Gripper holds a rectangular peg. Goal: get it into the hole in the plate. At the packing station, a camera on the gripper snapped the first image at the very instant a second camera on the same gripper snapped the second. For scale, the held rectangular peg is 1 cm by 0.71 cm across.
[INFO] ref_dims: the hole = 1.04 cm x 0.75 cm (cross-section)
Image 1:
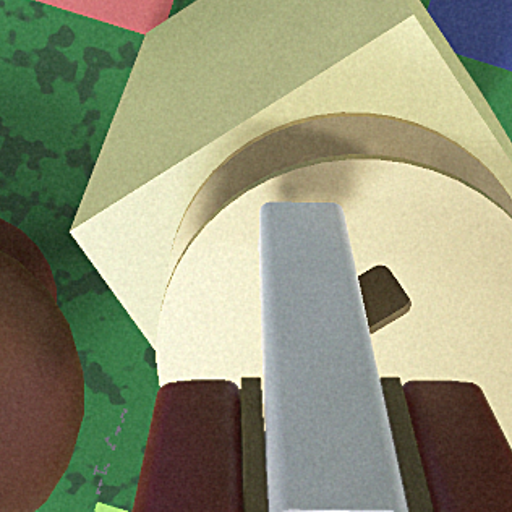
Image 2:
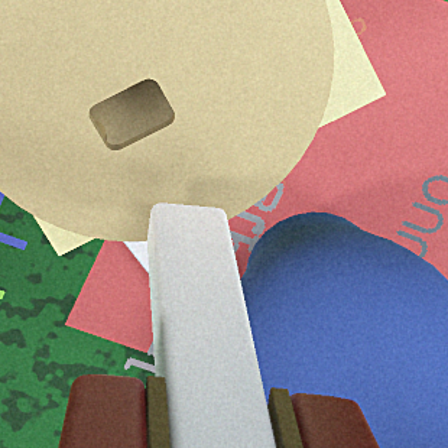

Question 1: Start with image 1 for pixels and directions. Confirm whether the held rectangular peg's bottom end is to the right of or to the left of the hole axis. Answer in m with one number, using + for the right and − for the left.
-0.007
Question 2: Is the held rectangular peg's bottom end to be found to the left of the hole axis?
Yes
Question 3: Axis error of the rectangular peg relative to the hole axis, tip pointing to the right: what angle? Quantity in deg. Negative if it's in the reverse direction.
-1.2
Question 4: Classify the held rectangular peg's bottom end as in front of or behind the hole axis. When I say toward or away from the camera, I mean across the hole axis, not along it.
In front
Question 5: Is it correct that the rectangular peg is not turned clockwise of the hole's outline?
No
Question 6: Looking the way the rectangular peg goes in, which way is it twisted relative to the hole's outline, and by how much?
Clockwise, 34.3°
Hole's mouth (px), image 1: (364, 305)
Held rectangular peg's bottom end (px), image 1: (301, 230)
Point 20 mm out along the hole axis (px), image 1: (381, 401)
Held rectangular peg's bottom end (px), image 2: (186, 229)
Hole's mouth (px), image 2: (132, 115)
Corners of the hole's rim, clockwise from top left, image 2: (84, 109), (153, 75), (179, 120), (111, 154)
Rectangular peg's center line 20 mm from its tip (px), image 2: (199, 326)
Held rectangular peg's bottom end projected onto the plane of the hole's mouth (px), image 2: (182, 204)
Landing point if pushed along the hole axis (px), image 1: (299, 207)
